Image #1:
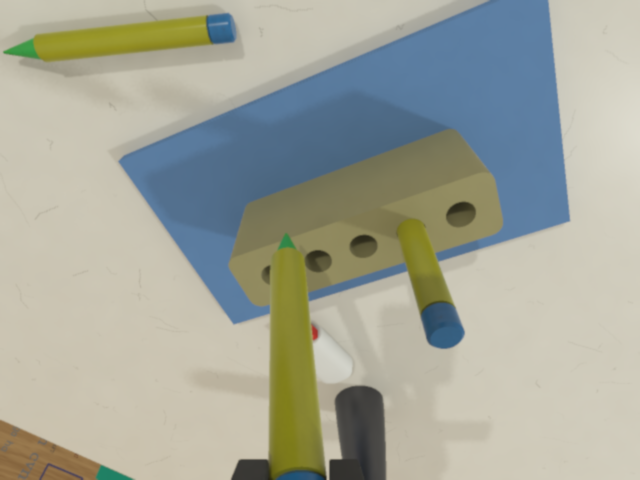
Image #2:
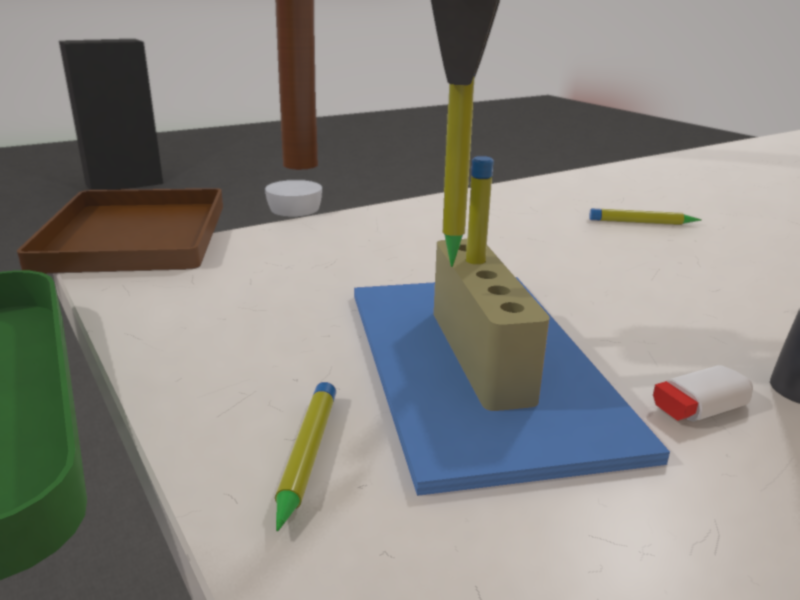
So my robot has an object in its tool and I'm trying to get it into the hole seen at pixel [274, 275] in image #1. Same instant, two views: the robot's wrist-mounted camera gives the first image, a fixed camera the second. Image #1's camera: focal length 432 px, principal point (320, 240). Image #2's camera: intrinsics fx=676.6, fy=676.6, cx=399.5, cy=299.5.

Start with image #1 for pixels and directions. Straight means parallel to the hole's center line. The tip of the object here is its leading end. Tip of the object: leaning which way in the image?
Left

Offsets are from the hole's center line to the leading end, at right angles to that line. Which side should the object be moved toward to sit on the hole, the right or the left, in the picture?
left

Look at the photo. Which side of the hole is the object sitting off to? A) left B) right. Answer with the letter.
B

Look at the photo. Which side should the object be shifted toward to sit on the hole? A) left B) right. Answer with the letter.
A

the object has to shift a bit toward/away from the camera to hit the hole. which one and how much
away, 31 mm

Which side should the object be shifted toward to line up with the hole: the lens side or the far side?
the far side
